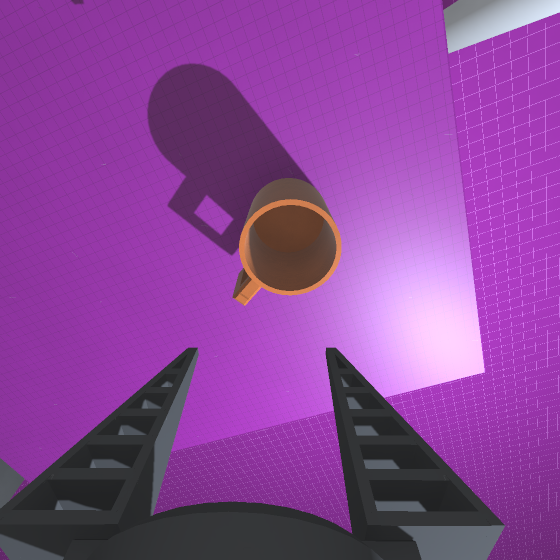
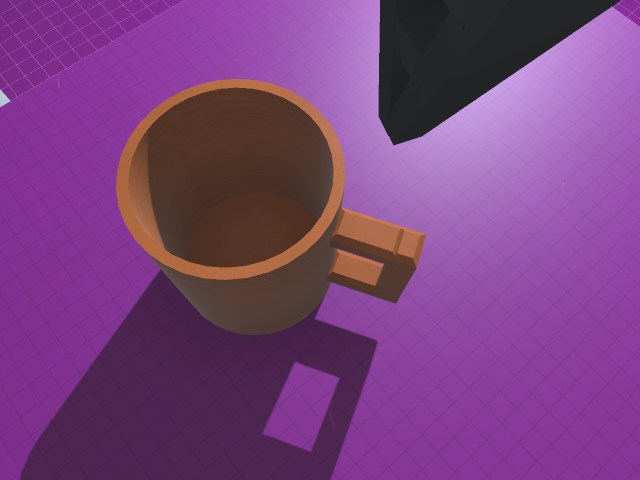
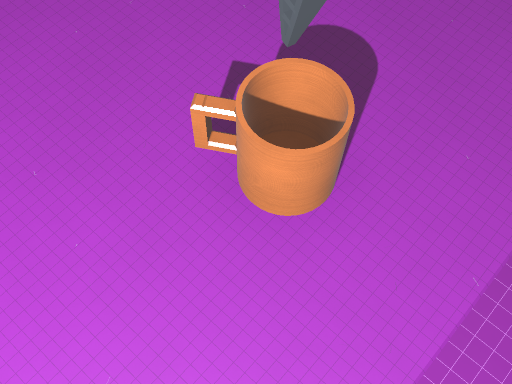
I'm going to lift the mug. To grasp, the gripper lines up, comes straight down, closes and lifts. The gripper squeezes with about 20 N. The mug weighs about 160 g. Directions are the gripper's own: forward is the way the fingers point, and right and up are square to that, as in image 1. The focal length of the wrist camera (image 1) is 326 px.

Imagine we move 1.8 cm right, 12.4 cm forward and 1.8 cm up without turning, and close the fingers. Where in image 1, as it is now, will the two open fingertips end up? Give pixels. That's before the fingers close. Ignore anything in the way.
[253, 232] and [330, 232]

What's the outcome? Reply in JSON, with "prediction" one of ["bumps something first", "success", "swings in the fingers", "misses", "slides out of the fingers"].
{"prediction": "bumps something first"}
